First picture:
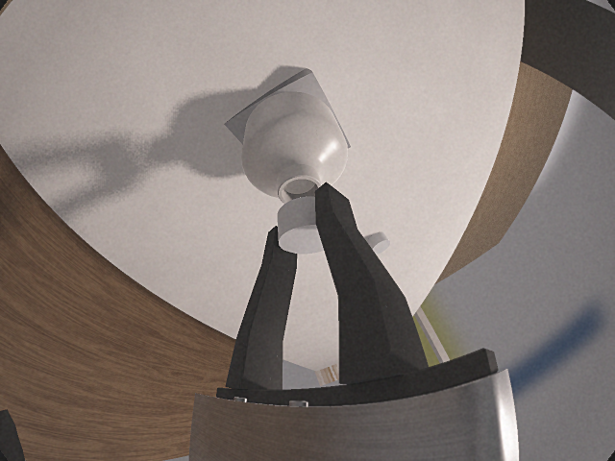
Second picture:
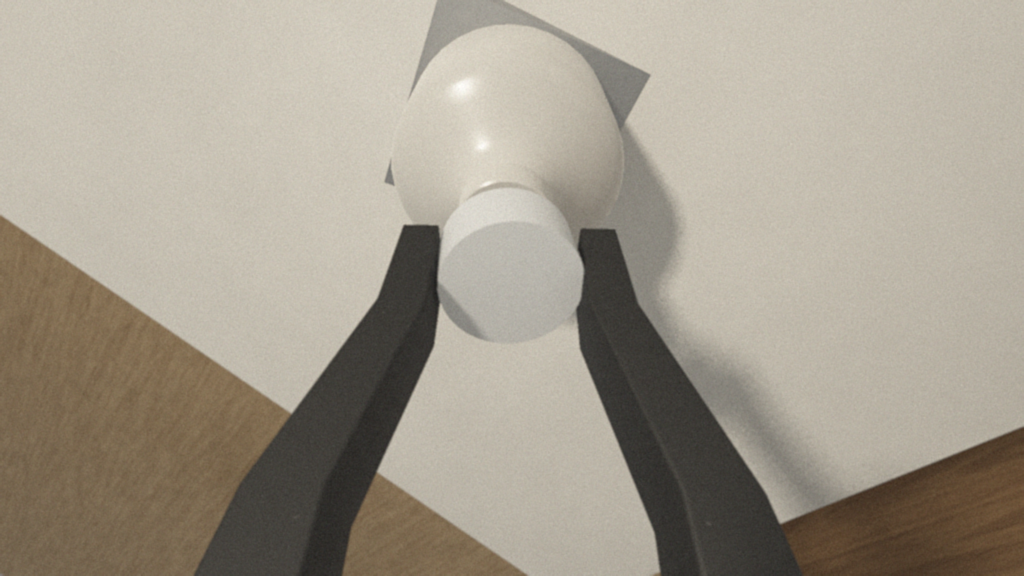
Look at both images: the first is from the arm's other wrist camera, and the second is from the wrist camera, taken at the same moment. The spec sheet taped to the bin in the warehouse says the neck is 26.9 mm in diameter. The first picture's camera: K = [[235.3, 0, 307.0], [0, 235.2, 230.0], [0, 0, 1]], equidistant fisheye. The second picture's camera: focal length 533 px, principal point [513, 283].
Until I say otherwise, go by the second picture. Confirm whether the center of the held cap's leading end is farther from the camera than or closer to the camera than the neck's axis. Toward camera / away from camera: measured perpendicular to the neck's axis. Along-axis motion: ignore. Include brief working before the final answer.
The second picture: leading end at [506, 248], neck at [506, 225]
The first picture: leading end at [306, 214], neck at [300, 192]
Let g be the gap along the axis, d the offset away from the second picture's camera, and s the offset to the right in the second picture
s ≈ 0.2 mm
In the second picture it looks 5.8 mm out along the axis: 0.51 g + 0.86 d = 5.8
In the first picture it looks 12.3 mm out along the axis: 0.71 g - 0.52 d + 0.47 s = 12.3
Solving: g = 15.4 mm, d = -2.4 mm
Answer: closer

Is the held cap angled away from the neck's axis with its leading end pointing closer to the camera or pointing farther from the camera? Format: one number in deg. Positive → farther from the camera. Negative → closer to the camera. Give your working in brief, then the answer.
Leading end at [506, 248]
10 mm back along its center line: [509, 270]
If it were straight, that would be at [505, 272]
The difference has a component of 1.9 px closer to the camera
At about 3.51 px/mm, that's 1.9 / 3.51 = 0.5 mm
Its rear end leans asin(0.5 / 10) = 3° that way, so its leading end points farther from the camera
Answer: 3

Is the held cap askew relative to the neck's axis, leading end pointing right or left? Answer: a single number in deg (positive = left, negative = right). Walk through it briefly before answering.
Leading end at [506, 248]
10 mm back along its center line: [509, 270]
If it were straight, that would be at [505, 272]
The difference has a component of 3.9 px right
At about 4.31 px/mm, that's 3.9 / 4.31 = 0.9 mm
Its rear end leans asin(0.9 / 10) = 5° that way, so its leading end points left
Answer: 5

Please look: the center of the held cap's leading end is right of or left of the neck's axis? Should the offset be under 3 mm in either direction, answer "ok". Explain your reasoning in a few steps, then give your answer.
Leading end at [506, 248], neck at [506, 225]
Gap along the axis ≈ 15.4 mm
Pushed straight on, it lands at [507, 217]
Its miss has a component of 0.7 px right
Scale that way ≈ 3.68 px/mm
Offset = 0.7 / 3.68 = 0.2 mm
Answer: ok
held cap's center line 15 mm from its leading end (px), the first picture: [309, 237]
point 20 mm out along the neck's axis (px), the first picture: [304, 218]
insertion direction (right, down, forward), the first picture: [-0.13, -0.81, 0.58]
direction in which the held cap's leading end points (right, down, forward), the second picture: [-0.09, -0.55, 0.83]
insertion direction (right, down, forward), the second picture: [0.01, -0.60, 0.80]
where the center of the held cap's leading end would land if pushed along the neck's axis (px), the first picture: [303, 194]
